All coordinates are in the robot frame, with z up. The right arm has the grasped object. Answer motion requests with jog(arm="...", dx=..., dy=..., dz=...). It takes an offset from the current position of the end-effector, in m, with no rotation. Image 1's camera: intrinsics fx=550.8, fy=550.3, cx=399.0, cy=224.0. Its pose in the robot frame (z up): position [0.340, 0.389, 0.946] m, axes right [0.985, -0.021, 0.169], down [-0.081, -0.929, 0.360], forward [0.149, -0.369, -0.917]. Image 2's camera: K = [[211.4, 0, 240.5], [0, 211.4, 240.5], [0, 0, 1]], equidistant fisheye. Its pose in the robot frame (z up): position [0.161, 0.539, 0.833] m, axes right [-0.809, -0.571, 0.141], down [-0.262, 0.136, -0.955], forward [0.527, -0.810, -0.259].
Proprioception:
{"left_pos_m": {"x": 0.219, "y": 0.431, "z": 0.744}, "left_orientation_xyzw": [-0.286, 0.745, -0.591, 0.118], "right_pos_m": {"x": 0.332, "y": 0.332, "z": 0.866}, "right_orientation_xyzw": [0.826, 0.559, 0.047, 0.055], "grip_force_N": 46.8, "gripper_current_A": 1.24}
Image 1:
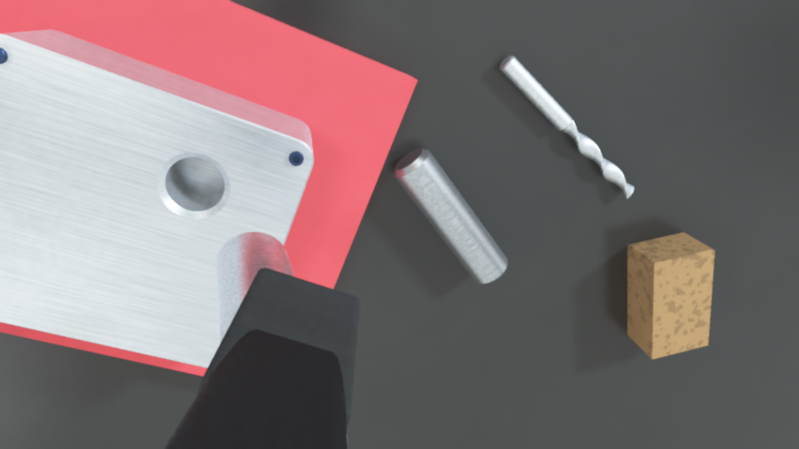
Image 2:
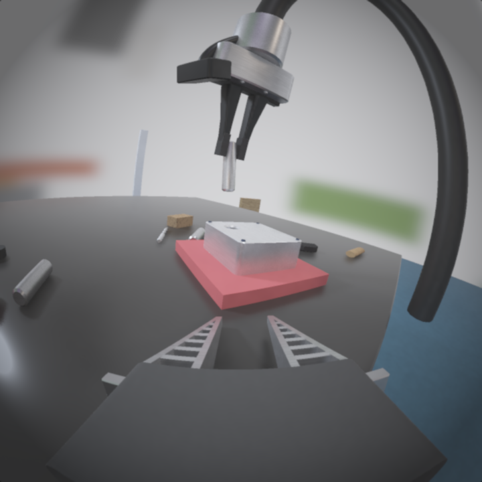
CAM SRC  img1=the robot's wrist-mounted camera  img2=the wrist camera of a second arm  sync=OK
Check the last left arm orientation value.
[-0.286, 0.745, -0.591, 0.118]
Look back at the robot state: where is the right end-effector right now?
{"x": 0.332, "y": 0.332, "z": 0.866}
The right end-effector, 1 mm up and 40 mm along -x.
jog(arm="right", dx=-0.040, dy=0.000, dz=0.001)
